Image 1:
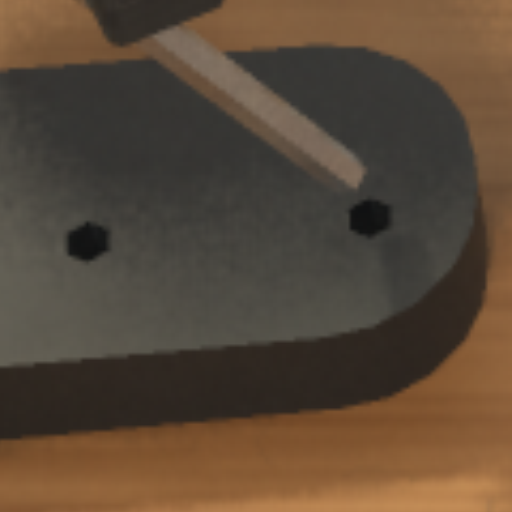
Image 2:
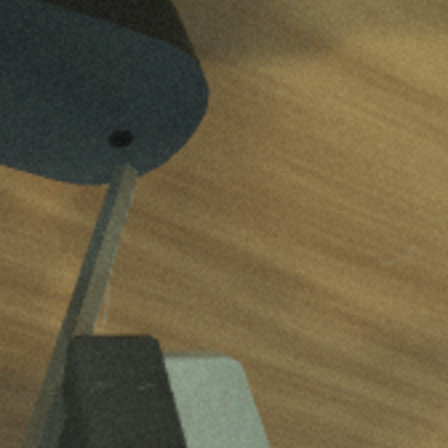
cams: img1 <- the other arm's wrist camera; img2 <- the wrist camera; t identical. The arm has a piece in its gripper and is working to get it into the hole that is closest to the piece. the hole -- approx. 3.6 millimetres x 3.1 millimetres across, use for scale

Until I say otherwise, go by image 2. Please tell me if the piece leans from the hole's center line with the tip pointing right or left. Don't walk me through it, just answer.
Right
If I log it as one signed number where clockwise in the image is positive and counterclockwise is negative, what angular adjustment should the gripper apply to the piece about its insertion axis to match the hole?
23°
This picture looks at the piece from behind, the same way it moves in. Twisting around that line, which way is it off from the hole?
Counterclockwise.
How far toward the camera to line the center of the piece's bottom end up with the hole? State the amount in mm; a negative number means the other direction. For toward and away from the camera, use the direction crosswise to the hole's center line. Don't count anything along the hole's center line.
-0.7
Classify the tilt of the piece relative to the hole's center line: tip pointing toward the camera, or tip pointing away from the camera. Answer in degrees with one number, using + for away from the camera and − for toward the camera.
20
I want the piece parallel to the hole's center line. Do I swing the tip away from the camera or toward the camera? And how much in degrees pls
Toward, 20°
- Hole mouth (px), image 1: [369, 217]
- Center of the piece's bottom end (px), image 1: [349, 177]
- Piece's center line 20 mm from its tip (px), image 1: [174, 45]
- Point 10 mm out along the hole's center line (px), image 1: [353, 143]
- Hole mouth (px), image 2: [120, 139]
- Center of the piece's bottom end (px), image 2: [126, 172]
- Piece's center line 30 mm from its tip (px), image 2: [61, 379]
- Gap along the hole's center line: 5.4 mm
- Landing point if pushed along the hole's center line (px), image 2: [115, 136]
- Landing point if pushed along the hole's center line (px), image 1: [358, 216]
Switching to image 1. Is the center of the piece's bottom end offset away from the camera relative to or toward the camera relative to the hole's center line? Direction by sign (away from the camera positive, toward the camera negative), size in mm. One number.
0.3
